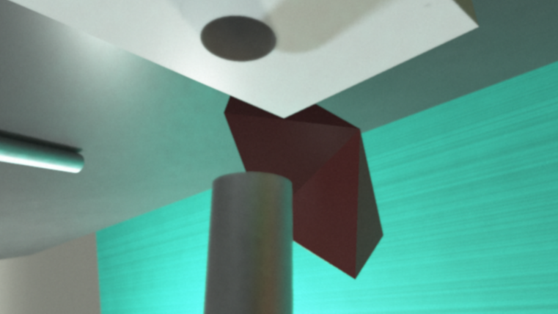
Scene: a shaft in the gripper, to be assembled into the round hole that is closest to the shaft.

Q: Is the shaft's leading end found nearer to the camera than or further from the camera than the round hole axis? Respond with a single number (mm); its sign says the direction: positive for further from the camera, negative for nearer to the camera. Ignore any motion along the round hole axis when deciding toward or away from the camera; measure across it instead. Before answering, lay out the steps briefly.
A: Tip at (252, 185), round hole at (238, 40)
Gap along the axis ≈ 26.5 mm
Pushed straight in, it lands at (255, 60)
Its miss has a component of 19.5 px further from the camera
Scale that way ≈ 2.95 px/mm
Offset = 19.5 / 2.95 = 6.6 mm
Answer: 6.6
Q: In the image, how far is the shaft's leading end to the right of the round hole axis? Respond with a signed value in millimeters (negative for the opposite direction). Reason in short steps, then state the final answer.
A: Tip at (252, 185), round hole at (238, 40)
Gap along the axis ≈ 26.5 mm
Pushed straight in, it lands at (255, 60)
Its miss has a component of 18.2 px to the right
Scale that way ≈ 5.05 px/mm
Offset = 18.2 / 5.05 = 3.6 mm
Answer: 3.6
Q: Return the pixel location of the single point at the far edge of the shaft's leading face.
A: (251, 196)
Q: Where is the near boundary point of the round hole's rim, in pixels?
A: (238, 15)
